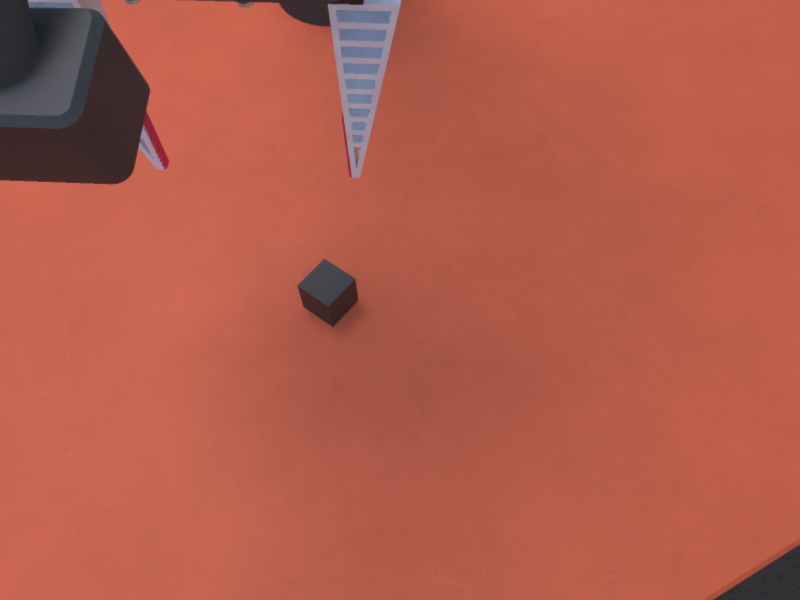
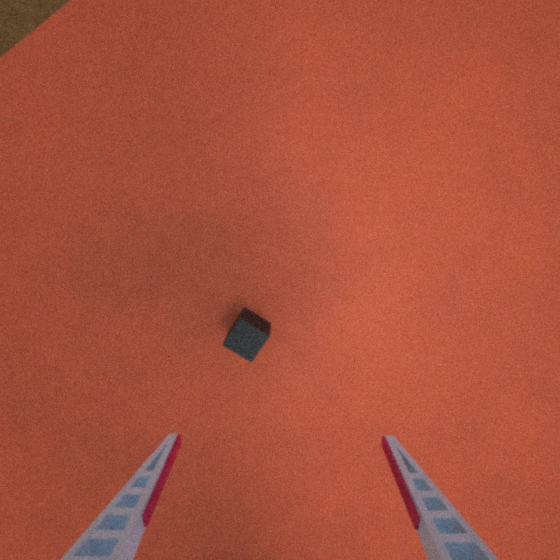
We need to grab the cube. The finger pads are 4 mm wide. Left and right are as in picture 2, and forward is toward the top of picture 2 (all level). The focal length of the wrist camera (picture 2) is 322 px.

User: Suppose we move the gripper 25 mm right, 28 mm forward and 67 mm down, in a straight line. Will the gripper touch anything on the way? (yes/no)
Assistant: no

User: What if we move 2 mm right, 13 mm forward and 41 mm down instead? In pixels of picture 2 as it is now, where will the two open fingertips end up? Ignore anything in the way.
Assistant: [208, 356] and [363, 357]

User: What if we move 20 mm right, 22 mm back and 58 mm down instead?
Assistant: [250, 399] and [384, 400]
